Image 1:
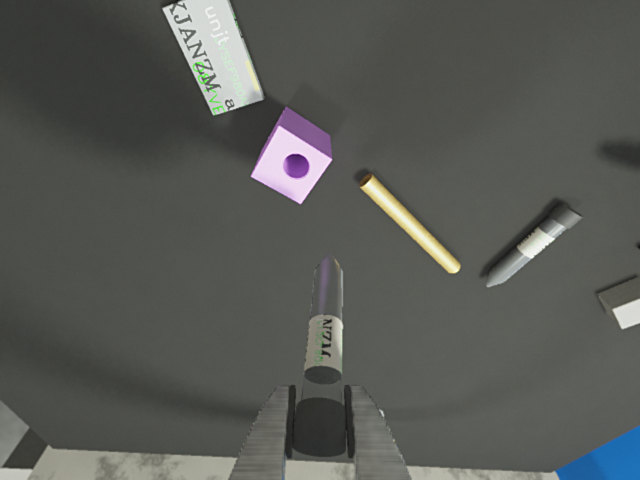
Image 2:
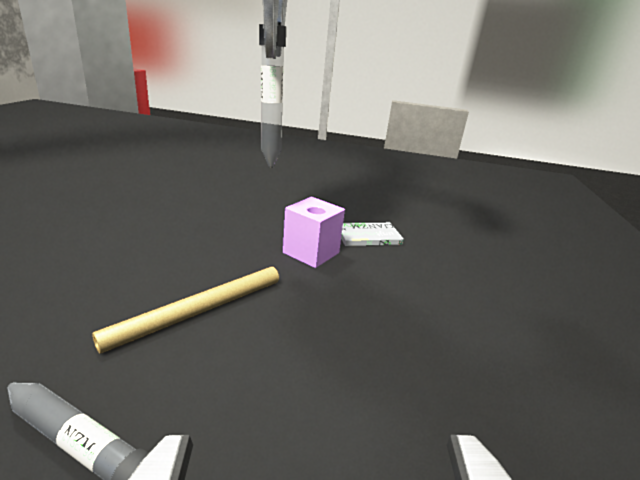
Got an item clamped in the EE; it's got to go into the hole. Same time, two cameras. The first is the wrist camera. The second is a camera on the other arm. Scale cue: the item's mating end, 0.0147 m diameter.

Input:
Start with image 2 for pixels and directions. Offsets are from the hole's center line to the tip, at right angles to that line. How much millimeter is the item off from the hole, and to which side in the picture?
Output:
37.5 mm to the left
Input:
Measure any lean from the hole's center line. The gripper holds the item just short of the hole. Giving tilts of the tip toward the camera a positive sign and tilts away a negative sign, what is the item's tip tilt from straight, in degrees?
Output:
+4°
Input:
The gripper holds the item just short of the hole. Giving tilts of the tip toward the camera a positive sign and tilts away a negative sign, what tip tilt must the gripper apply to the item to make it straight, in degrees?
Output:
-4°
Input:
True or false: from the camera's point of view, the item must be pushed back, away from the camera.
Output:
True
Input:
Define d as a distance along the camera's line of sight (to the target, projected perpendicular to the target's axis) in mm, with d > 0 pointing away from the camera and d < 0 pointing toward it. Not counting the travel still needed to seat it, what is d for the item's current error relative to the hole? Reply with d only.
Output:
-16.4
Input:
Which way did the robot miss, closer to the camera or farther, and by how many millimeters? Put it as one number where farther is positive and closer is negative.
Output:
-16.4 mm
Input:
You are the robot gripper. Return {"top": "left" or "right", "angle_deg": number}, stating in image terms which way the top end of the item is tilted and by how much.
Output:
{"top": "left", "angle_deg": 2}
